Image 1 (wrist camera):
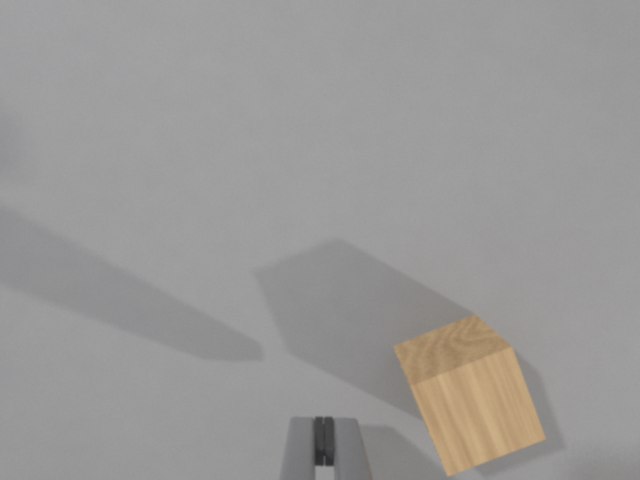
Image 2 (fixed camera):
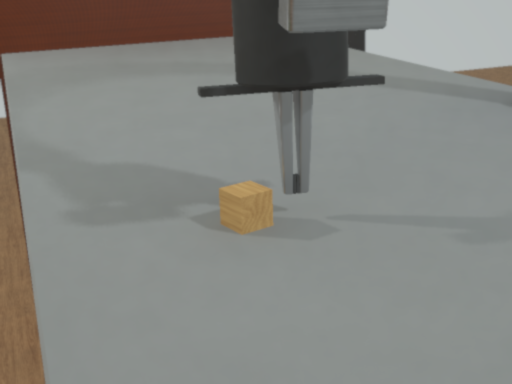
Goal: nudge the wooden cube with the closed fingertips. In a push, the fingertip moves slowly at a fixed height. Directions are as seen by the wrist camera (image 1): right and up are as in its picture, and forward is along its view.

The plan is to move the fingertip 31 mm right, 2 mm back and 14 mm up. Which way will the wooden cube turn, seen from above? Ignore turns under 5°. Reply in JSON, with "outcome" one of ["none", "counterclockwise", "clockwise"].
{"outcome": "clockwise"}
